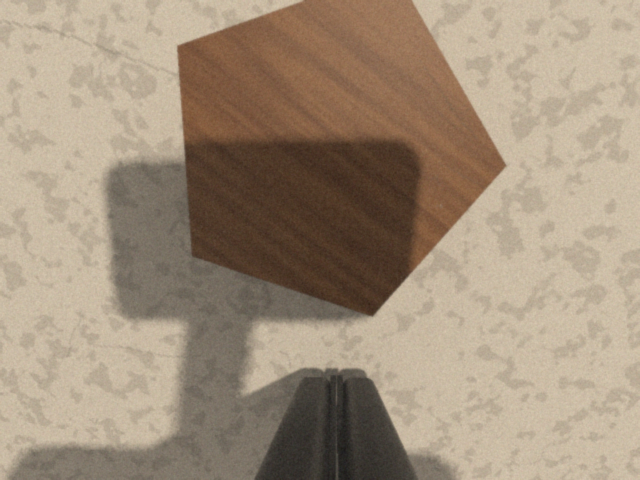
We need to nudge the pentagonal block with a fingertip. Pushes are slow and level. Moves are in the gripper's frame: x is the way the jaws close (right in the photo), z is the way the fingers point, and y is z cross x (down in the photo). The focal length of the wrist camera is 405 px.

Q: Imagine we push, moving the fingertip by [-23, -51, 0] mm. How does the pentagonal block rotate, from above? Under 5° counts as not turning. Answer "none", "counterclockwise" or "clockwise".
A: clockwise

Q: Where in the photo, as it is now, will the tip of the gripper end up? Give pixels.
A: [219, 171]

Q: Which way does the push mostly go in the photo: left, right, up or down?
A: up

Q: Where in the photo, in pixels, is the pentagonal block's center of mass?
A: [327, 157]

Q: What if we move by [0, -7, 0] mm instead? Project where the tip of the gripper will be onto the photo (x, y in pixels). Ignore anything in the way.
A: [336, 368]

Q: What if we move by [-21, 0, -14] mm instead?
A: [228, 438]
